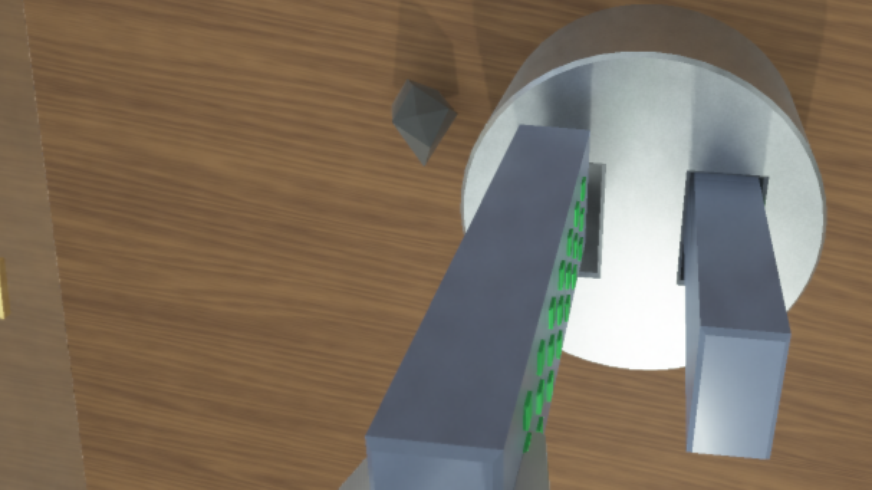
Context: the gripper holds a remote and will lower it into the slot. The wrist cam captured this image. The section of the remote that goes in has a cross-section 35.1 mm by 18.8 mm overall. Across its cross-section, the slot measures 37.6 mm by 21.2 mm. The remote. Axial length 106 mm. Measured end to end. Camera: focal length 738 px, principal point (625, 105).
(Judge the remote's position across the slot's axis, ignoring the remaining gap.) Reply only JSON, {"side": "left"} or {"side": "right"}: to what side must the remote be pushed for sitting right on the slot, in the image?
{"side": "right"}

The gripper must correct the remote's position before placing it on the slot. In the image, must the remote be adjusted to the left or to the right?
To the right

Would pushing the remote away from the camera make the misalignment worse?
No

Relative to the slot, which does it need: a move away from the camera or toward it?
away
